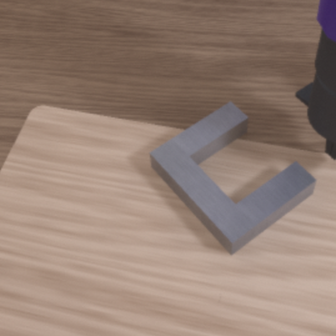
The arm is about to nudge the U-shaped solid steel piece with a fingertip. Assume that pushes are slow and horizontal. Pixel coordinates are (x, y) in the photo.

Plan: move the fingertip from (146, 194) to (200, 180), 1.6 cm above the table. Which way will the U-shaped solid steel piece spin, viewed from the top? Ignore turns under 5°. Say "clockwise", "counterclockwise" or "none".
none

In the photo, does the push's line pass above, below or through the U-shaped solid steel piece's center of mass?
Through it

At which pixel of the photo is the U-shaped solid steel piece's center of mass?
(223, 178)
